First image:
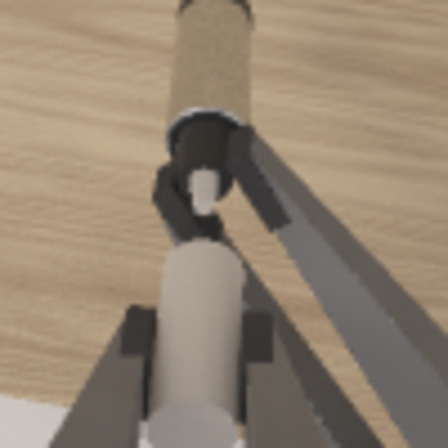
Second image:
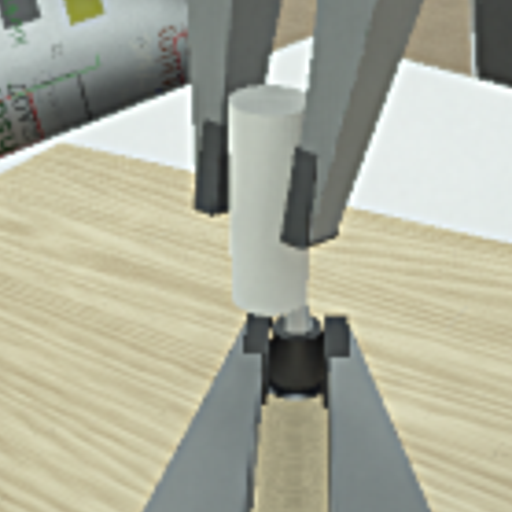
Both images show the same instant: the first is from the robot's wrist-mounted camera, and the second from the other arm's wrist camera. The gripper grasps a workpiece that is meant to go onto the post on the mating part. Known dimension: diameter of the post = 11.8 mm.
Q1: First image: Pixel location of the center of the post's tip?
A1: [203, 207]
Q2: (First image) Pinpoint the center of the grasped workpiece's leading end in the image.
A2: [203, 270]
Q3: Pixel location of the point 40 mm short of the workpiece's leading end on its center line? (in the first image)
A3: [192, 427]
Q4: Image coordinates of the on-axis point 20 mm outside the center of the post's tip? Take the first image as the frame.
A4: [199, 277]
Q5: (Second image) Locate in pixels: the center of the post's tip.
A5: [298, 293]
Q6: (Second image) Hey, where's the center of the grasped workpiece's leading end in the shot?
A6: [269, 295]
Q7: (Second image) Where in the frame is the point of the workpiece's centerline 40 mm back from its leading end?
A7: [270, 105]
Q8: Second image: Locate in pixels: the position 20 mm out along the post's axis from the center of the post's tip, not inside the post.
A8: [300, 208]
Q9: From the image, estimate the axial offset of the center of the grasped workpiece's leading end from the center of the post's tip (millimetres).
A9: 5 mm
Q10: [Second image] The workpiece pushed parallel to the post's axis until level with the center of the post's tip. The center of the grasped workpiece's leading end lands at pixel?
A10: [269, 317]
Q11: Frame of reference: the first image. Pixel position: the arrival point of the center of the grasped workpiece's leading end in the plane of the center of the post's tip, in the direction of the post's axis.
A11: [204, 252]
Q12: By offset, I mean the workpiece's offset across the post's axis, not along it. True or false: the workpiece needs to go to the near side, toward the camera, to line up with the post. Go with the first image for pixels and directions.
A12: True
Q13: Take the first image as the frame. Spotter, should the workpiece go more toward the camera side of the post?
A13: Yes
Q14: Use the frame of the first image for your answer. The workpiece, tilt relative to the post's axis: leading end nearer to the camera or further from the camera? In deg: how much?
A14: 0°
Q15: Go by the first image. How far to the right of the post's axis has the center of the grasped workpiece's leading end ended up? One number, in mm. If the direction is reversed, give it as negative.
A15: 1
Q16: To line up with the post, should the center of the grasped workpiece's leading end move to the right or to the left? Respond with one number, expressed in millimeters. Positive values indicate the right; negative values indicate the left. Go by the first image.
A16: -1
